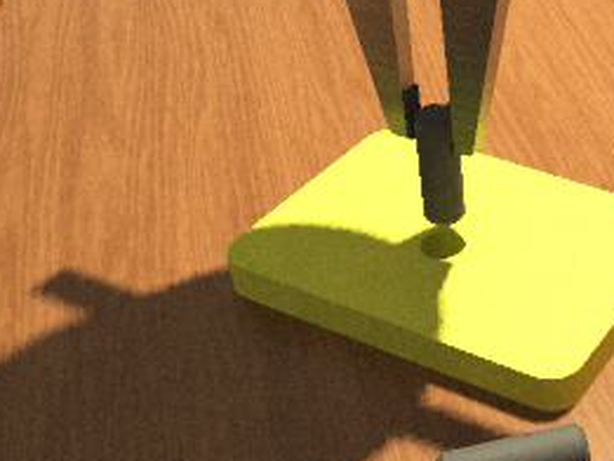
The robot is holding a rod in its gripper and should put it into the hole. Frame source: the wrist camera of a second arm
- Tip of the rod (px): (445, 216)
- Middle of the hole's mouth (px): (442, 244)
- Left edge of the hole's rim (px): (419, 247)
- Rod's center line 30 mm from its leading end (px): (437, 131)
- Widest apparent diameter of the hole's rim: 46 px
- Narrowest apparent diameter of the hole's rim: 28 px
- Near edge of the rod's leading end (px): (446, 225)
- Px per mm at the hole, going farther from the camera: 2.0
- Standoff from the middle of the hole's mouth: 6.3 mm
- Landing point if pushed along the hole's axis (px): (446, 233)

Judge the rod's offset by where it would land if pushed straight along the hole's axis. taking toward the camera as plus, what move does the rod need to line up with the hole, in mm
+5.5 mm

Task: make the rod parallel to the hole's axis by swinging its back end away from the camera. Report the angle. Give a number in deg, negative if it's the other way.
0
